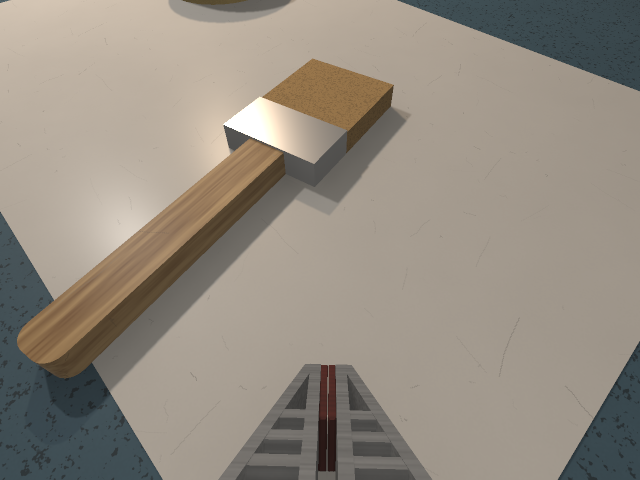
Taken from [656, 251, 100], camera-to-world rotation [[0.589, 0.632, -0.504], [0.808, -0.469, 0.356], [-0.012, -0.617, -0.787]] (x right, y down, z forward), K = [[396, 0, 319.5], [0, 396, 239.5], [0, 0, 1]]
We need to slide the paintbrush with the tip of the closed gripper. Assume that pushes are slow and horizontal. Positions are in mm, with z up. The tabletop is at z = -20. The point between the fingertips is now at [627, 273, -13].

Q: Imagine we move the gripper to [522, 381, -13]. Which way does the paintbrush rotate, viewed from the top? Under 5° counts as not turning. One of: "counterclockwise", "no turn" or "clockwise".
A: counterclockwise
